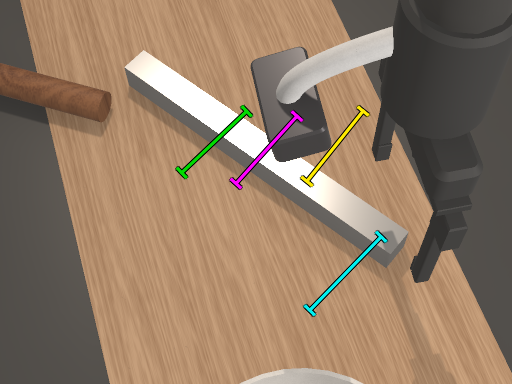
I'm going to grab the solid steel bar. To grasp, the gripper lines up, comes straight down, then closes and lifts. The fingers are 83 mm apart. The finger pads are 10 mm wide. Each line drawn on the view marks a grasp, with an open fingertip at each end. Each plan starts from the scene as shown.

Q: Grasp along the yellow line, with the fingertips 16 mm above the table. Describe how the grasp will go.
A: A finger hits the solid steel bar on the way in.

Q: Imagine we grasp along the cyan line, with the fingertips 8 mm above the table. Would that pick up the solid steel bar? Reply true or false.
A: false
